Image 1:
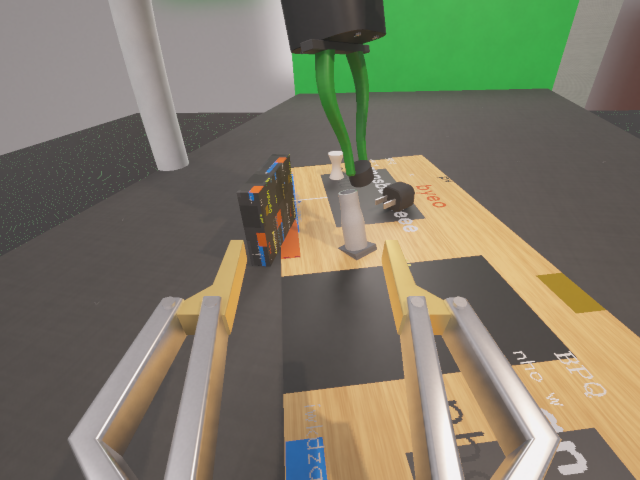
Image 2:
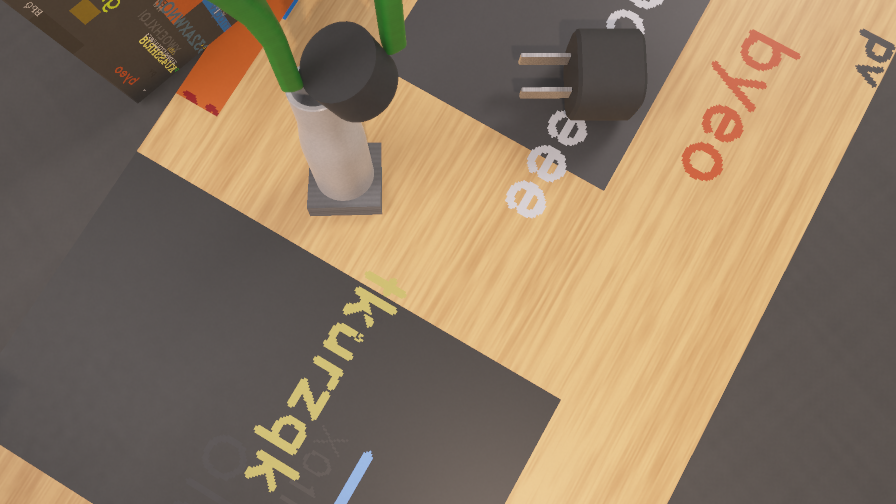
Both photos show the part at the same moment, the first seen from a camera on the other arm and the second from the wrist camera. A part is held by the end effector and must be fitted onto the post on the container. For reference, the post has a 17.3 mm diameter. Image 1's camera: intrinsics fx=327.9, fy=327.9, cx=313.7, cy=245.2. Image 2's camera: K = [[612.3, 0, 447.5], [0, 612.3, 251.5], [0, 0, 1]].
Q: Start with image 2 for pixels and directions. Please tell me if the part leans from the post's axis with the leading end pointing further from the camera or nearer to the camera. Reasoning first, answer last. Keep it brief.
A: Leading end at (362, 84)
10 mm back along its center line: (344, 68)
If it were straight, that would be at (356, 60)
The difference has a component of 3.0 px nearer to the camera
At about 3.22 px/mm, that's 3.0 / 3.22 = 0.9 mm
Its back end leans asin(0.9 / 10) = 5° that way, so its leading end points further from the camera
=> Further
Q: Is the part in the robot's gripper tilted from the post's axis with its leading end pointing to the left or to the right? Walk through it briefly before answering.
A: Leading end at (362, 84)
10 mm back along its center line: (344, 68)
If it were straight, that would be at (356, 60)
The difference has a component of 14.1 px to the left
At about 3.92 px/mm, that's 14.1 / 3.92 = 3.6 mm
Its back end leans asin(3.6 / 10) = 21° that way, so its leading end points to the right
=> Right
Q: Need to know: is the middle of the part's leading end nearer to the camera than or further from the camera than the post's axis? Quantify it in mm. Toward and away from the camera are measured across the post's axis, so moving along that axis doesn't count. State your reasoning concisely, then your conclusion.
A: Image 2: leading end at (362, 84), post at (315, 85)
Image 1: leading end at (362, 180), post at (347, 191)
Let g be the gap along the axis, d the offset away from image 2's camera, and s the offset to the right in image 2
s ≈ 12.6 mm
In image 2 it looks -3.3 mm out along the axis: 0.61 g + 0.79 d - 0.04 s = -3.3
In image 1 it looks 7.9 mm out along the axis: 0.97 g + 0.15 d + 0.2 s = 7.9
Solving: g = 6.9 mm, d = -8.9 mm
=> 8.9 mm nearer
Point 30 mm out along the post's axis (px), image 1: (342, 158)
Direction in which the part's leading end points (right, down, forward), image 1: [0.33, 0.68, 0.65]
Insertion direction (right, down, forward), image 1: [0.19, 0.90, 0.38]
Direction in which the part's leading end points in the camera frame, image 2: [0.32, 0.15, 0.94]
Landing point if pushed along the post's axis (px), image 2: (365, 99)
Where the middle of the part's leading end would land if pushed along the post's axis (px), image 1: (363, 187)
